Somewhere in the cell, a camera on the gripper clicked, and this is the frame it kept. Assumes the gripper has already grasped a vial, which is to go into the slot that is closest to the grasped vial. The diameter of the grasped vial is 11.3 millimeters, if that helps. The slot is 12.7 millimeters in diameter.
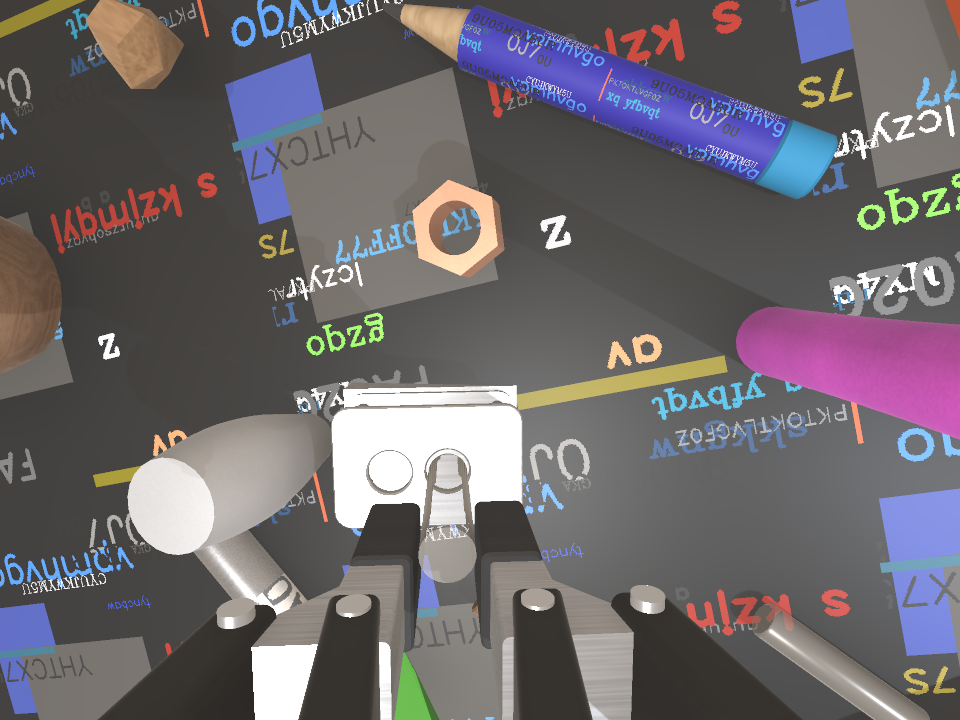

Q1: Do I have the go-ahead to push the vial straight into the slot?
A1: Yes. It's lined up and straight, so slide it straight in.
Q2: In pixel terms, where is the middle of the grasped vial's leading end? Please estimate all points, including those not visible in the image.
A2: (447, 471)
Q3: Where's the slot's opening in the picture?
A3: (447, 471)
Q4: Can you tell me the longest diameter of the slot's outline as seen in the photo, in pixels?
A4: 43
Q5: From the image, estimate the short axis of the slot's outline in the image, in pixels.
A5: 42
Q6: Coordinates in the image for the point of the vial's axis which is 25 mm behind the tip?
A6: (447, 503)
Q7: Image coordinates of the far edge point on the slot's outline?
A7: (447, 492)
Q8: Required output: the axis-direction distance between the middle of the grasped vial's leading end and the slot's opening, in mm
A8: 0.2
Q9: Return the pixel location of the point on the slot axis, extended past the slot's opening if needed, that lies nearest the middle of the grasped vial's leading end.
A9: (447, 471)
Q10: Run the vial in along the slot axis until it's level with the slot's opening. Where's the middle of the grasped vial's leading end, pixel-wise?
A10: (447, 471)
